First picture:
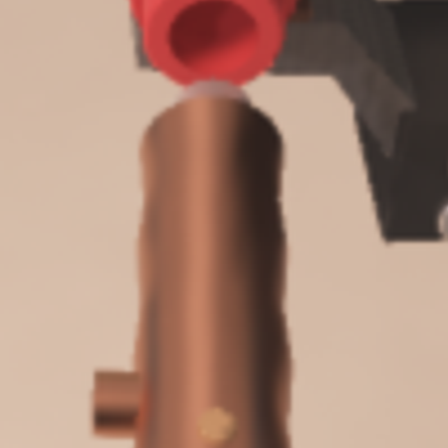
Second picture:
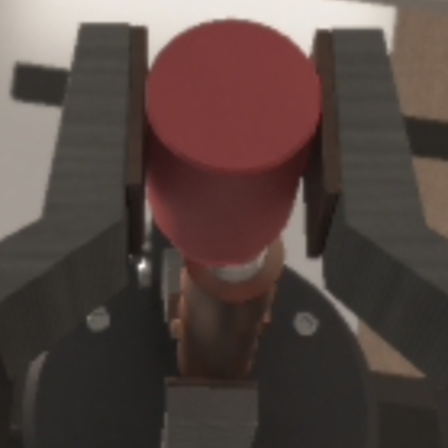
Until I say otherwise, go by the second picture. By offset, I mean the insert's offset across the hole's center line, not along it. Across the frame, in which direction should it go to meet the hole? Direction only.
left
